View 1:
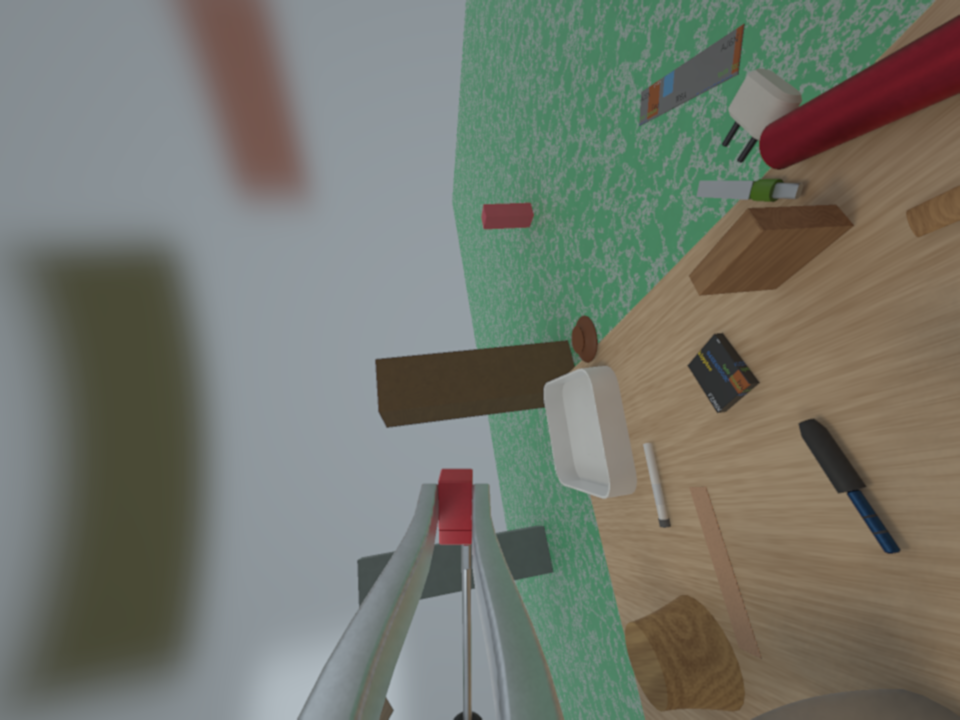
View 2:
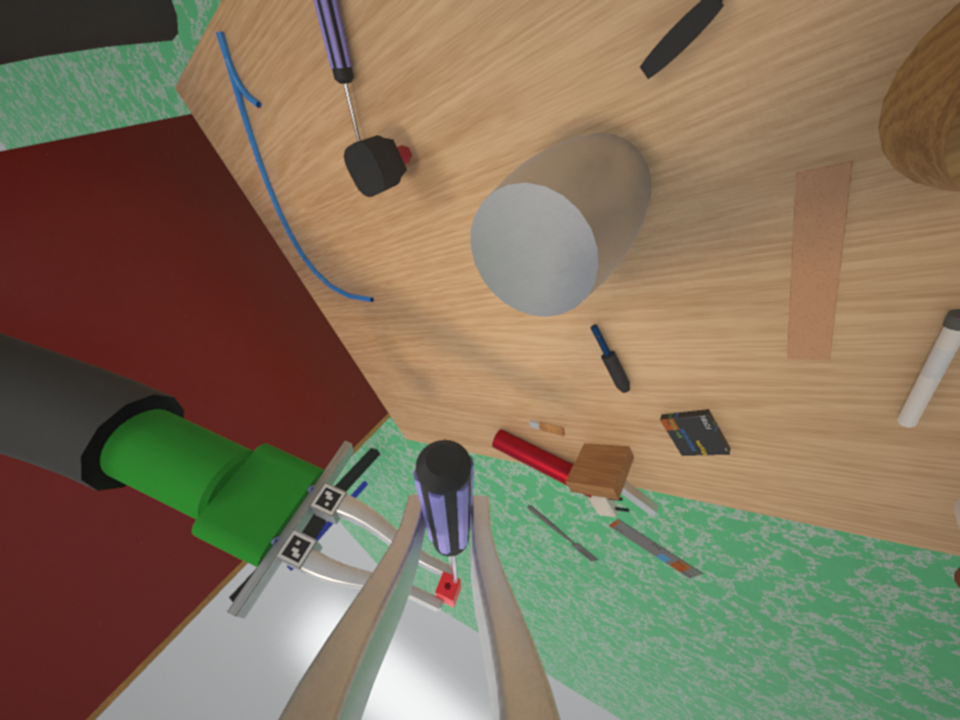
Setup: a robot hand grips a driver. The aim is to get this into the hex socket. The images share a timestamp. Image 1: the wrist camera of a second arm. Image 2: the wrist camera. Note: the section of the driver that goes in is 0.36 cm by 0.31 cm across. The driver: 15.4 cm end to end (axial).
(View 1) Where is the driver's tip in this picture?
[466, 542]
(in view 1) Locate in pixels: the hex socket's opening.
[456, 535]
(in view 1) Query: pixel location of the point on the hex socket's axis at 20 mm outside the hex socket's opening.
[457, 584]
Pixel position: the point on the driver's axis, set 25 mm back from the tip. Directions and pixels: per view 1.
[466, 600]
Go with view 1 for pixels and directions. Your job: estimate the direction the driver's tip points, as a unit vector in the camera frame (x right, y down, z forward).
[0.00, -0.99, -0.16]
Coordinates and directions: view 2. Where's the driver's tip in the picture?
[455, 580]
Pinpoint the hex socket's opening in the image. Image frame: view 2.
[447, 585]
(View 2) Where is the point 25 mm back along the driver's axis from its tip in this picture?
[454, 570]
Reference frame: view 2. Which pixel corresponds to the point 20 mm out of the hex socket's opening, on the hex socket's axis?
[445, 578]
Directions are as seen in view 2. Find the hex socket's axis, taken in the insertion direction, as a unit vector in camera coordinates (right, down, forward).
[-0.01, 0.65, 0.76]
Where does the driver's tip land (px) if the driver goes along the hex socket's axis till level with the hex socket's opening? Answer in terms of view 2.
[455, 581]
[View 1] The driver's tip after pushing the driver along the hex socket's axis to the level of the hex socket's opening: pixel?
[466, 530]
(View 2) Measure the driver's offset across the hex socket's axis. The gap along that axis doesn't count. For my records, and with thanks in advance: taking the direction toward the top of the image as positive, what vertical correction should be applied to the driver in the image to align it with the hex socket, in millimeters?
-2 mm
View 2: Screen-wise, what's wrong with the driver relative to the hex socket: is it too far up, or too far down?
It's too far up on the screen.
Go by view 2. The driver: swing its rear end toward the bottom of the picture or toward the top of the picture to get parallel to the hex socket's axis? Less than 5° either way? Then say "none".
none
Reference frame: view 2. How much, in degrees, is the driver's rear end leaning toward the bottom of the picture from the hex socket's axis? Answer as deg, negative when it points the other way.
0
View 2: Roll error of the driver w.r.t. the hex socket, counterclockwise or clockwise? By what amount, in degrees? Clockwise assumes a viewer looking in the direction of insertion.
Hard to tell from this view: probably between 9° clockwise and 27° counterclockwise. I'd look again from closer, or from another side.
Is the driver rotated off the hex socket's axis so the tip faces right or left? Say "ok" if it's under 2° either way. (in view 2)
ok
